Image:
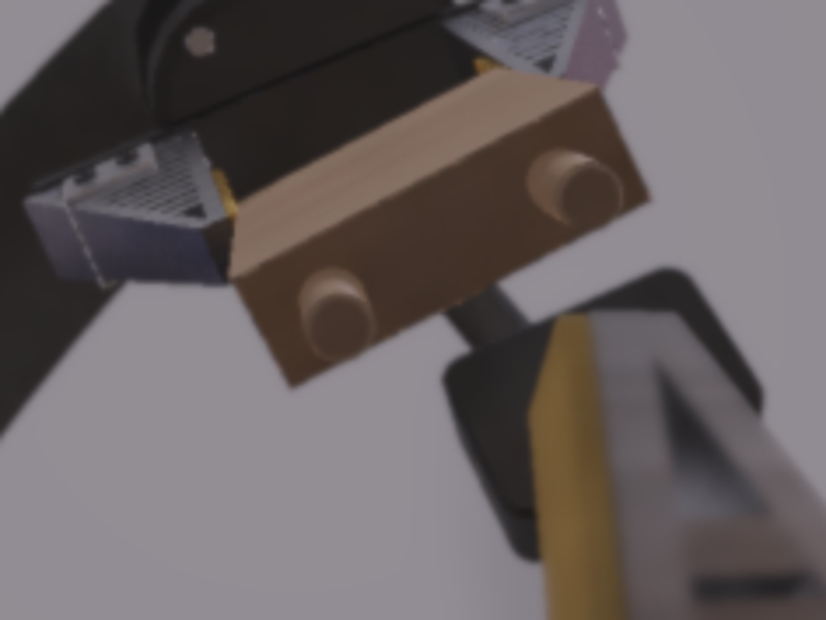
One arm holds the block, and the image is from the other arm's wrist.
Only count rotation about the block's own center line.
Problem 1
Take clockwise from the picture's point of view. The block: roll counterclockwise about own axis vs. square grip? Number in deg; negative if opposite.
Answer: 5
